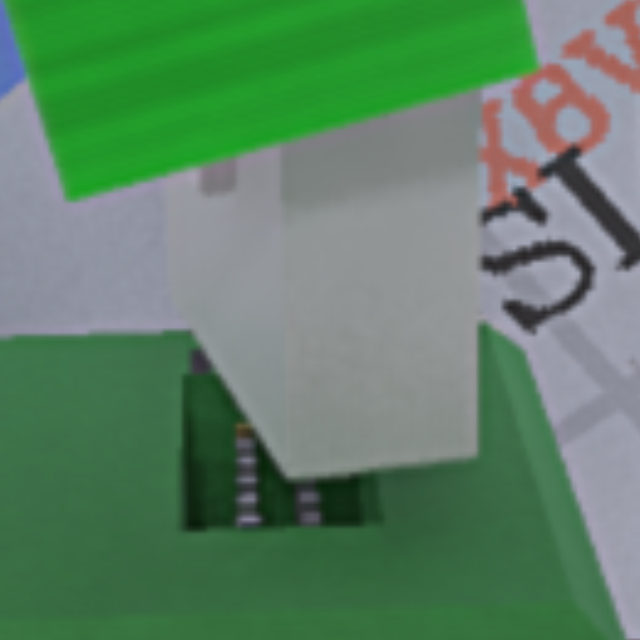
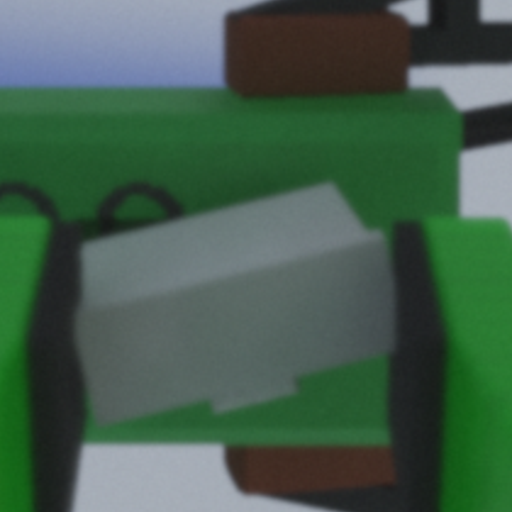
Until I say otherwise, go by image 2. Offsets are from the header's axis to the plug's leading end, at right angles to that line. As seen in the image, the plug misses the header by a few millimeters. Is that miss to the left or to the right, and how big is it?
To the right, 1 mm
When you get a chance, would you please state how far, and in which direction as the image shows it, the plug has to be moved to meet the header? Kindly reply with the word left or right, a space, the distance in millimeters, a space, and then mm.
left 1 mm
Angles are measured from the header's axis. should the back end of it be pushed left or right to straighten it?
left
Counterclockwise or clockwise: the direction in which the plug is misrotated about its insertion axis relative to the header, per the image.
counterclockwise
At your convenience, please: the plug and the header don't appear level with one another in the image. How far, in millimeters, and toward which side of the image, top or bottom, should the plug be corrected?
Toward the bottom, 2 mm
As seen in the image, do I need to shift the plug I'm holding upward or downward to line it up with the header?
downward
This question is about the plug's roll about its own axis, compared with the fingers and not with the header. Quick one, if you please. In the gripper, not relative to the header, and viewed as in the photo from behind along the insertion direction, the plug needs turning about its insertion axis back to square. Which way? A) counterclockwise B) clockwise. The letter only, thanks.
B
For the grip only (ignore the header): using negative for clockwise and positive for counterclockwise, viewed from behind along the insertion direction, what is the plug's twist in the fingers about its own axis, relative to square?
12.9°
